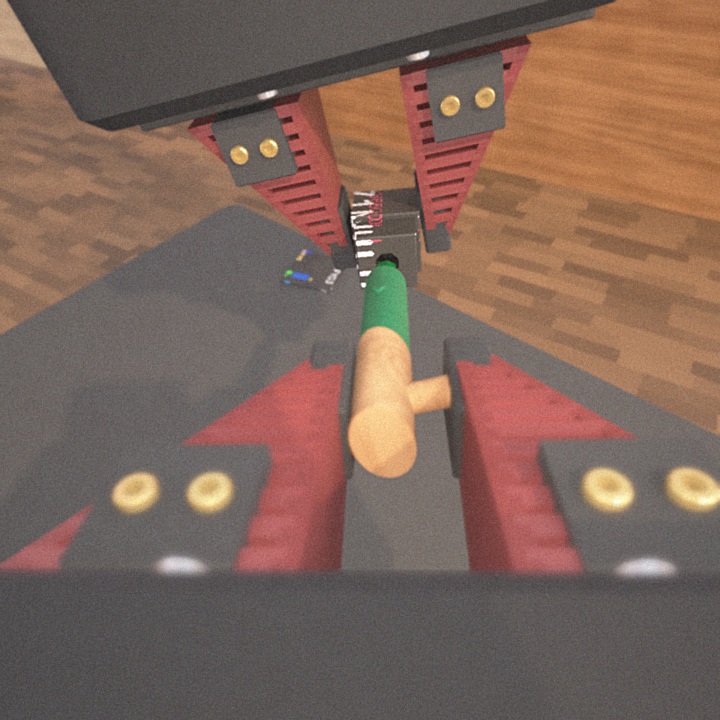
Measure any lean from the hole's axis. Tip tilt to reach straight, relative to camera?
7° toward the camera.
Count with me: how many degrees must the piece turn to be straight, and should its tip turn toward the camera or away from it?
7 degrees, toward the camera.
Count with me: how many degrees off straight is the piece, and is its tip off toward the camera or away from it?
7 degrees, away from the camera.
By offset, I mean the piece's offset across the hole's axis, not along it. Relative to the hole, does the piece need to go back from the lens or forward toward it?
Back from the lens, 2.8 mm.
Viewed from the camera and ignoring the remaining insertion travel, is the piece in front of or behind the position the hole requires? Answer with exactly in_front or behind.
in_front
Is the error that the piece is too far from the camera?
No
